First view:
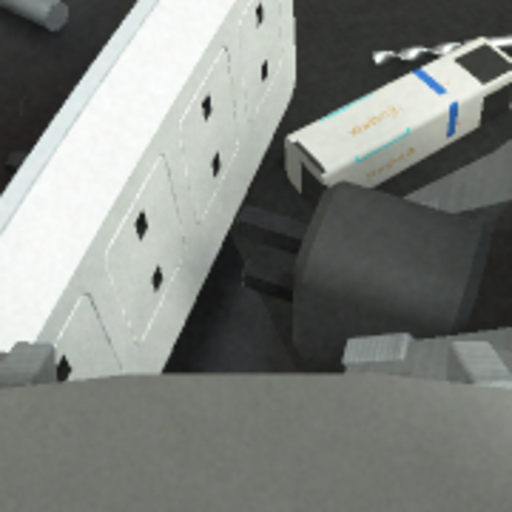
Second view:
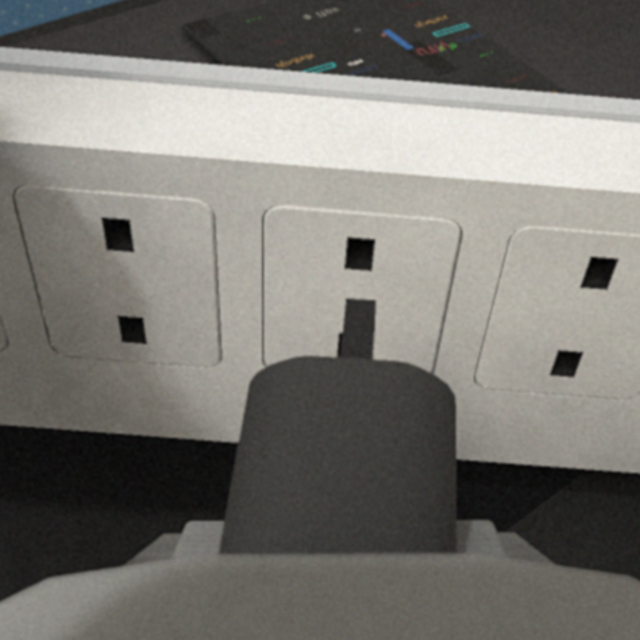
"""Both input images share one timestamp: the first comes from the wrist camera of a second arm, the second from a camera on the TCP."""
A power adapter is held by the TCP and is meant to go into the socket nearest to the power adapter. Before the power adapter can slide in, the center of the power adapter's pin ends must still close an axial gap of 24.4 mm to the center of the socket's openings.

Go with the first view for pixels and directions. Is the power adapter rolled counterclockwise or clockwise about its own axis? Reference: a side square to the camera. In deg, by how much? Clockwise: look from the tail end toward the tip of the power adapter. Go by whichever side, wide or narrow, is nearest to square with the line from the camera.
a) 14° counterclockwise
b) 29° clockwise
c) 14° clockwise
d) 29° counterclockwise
b
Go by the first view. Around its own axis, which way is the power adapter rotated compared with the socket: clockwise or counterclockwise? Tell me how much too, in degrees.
4° counterclockwise
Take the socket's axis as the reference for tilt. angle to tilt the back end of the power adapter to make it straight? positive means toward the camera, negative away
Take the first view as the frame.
+3°
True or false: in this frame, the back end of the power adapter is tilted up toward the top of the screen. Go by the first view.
False
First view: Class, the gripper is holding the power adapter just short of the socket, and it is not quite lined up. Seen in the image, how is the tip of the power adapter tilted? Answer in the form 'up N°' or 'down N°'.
up 4°
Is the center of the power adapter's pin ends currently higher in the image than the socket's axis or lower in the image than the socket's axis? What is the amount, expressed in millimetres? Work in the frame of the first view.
6.8 mm higher
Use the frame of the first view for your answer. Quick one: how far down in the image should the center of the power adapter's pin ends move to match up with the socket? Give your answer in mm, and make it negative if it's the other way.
6.8
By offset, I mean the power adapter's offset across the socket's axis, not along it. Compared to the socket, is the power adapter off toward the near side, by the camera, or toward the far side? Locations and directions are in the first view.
Toward the near side, 9.2 mm.
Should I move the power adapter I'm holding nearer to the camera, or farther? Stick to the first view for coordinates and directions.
I should move it farther.
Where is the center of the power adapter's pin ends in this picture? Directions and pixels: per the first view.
x=243, y=247
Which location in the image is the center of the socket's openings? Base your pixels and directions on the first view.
x=149, y=253
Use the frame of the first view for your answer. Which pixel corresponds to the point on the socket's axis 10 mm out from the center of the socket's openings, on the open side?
x=188, y=264
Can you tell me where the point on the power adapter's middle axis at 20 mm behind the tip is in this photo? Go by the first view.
x=330, y=275
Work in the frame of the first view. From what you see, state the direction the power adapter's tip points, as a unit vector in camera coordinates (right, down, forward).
[-0.93, -0.29, 0.23]
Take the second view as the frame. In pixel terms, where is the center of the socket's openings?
x=354, y=303
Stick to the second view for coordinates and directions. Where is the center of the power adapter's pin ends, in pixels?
x=360, y=363
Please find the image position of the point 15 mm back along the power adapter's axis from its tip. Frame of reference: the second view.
x=352, y=450
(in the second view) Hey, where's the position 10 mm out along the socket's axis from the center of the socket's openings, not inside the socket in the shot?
x=352, y=345
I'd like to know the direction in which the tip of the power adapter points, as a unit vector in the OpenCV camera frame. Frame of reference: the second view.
[0.08, -0.78, 0.62]
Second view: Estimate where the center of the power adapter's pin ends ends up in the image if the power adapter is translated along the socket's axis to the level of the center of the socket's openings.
x=365, y=252
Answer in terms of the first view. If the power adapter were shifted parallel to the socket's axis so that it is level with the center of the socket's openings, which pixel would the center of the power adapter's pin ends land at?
x=142, y=221
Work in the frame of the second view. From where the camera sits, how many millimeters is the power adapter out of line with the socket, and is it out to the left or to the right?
1.3 mm, to the right
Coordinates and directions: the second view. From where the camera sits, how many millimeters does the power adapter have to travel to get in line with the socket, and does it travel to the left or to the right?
1.3 mm, to the left
